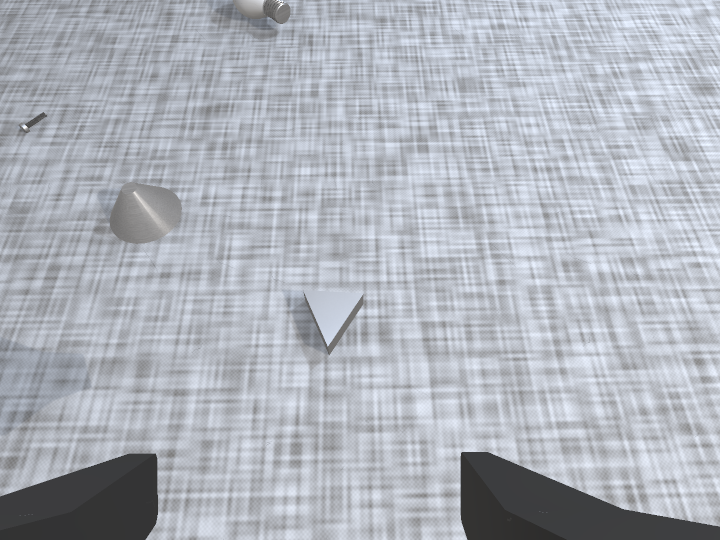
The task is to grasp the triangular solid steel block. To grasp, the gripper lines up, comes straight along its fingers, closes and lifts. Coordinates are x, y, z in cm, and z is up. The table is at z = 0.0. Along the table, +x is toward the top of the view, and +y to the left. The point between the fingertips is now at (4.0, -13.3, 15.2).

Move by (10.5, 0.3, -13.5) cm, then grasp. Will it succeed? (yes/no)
no

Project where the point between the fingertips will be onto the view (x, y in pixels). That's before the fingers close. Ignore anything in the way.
(333, 305)

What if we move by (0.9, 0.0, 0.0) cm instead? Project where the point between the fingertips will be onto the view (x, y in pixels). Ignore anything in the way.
(311, 442)

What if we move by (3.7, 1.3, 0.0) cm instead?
(262, 322)

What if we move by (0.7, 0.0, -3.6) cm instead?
(321, 470)
